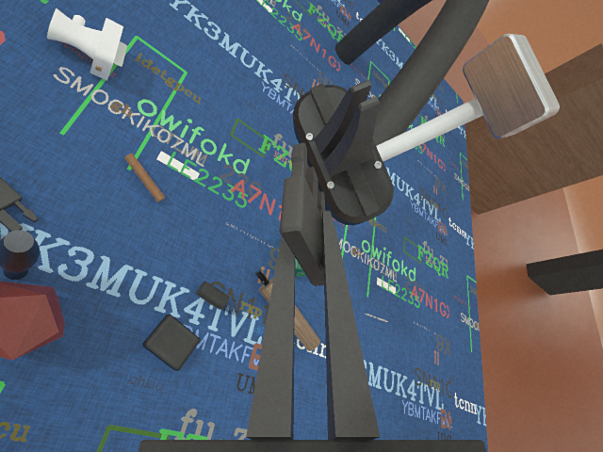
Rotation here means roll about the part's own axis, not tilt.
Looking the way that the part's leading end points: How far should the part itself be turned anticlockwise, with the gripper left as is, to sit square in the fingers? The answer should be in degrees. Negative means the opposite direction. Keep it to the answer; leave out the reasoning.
-16.7
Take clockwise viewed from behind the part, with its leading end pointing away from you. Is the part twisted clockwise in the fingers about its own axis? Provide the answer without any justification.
no
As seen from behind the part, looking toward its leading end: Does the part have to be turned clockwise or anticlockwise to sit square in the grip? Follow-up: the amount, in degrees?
clockwise, 16.7°
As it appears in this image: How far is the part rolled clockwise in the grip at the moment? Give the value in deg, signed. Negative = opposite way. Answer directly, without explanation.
-16.7
